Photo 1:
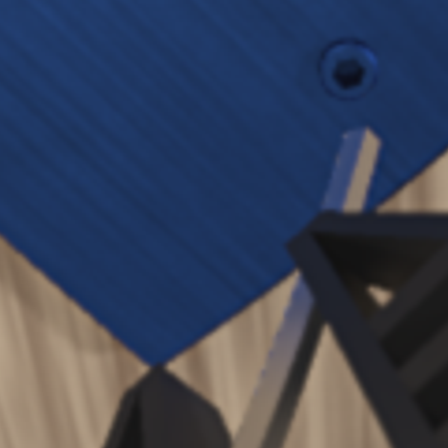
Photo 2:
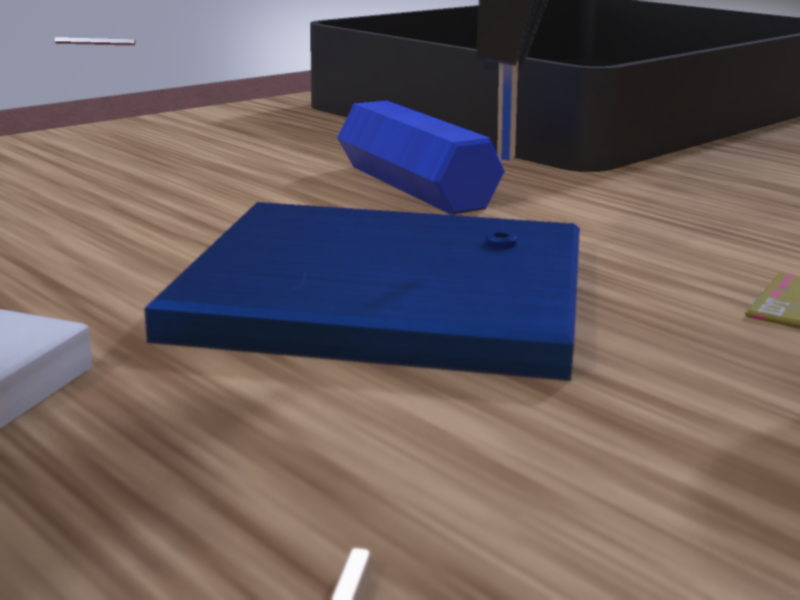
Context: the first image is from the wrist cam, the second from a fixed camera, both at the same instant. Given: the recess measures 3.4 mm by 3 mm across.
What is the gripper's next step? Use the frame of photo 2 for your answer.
Tilt the gripped bit's back end 19 degrees away from the camera, pivoting on its tip. Then guide it straight in.
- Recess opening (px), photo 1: (348, 73)
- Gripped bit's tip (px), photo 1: (361, 142)
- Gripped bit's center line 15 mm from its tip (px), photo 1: (320, 272)
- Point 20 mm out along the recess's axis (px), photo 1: (365, 169)
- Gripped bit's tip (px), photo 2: (506, 157)
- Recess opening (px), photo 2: (501, 235)
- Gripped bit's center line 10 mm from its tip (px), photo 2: (507, 108)
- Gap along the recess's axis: 15.0 mm
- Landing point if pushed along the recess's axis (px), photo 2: (501, 235)
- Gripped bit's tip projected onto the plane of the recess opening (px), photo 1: (349, 74)
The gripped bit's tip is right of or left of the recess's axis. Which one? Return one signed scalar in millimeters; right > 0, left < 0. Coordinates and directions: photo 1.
0.0
